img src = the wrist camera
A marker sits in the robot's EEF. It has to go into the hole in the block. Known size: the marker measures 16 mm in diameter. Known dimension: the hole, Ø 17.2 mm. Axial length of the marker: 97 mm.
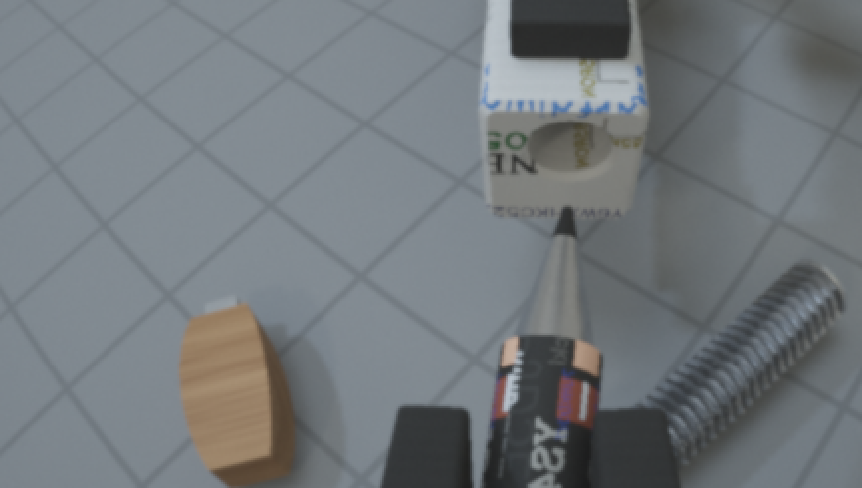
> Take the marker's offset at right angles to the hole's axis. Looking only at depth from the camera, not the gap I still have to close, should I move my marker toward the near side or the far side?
Toward the far side.
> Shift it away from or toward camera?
Away
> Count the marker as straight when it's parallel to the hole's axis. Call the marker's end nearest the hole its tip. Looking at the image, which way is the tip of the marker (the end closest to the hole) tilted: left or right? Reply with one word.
right
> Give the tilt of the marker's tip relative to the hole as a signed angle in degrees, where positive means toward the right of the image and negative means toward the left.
+6°
